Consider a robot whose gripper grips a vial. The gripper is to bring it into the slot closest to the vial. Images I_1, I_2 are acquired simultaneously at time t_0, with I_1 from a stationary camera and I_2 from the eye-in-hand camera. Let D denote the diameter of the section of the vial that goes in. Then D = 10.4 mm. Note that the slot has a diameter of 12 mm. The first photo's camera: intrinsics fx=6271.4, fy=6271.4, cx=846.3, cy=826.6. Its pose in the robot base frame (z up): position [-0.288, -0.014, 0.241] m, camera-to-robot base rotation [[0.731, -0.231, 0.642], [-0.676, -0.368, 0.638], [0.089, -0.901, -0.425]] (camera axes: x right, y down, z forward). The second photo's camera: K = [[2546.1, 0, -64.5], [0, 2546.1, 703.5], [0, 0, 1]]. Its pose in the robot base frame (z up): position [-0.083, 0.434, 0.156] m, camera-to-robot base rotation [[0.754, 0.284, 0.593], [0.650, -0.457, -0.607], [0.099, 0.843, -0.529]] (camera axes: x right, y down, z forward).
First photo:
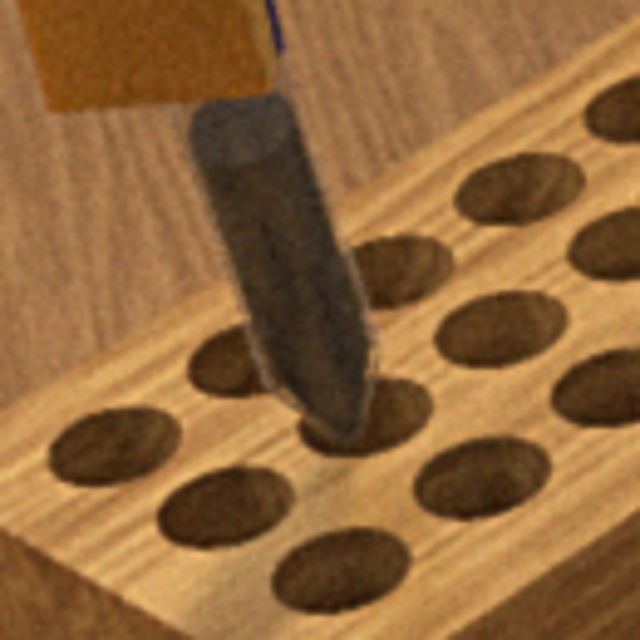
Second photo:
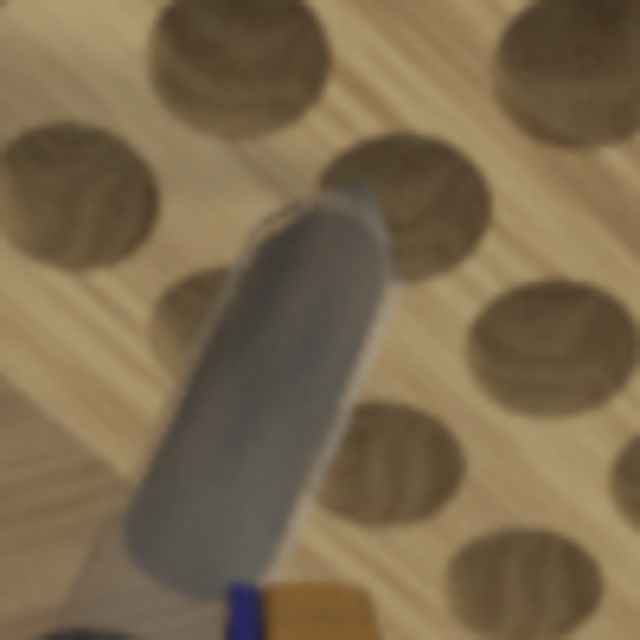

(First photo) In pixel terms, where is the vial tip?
(347, 435)

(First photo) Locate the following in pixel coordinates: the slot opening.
(365, 417)

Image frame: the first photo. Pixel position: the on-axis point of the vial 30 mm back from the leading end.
(260, 184)

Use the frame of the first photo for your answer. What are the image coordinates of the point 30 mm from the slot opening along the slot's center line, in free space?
(289, 119)

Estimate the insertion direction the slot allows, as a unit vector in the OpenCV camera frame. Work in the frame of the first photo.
[0.16, 0.77, 0.62]

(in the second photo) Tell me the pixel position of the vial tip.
(355, 197)

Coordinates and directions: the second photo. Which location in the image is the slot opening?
(400, 210)

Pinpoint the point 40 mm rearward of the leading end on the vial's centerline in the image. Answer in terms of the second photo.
(179, 578)

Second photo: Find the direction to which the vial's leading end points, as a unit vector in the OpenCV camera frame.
[0.35, -0.66, 0.66]

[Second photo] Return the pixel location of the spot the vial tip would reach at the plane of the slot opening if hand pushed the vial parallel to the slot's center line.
(355, 193)

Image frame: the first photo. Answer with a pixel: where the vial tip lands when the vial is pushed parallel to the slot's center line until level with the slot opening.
(348, 439)

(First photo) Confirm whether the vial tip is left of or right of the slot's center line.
Left

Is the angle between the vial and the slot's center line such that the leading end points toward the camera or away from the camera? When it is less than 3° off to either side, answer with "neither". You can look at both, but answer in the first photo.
Away

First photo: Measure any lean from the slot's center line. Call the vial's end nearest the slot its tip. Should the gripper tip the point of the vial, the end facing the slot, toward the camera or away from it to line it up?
Toward the camera

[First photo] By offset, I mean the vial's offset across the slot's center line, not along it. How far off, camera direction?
3 mm too close to the camera.

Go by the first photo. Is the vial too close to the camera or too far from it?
Too close
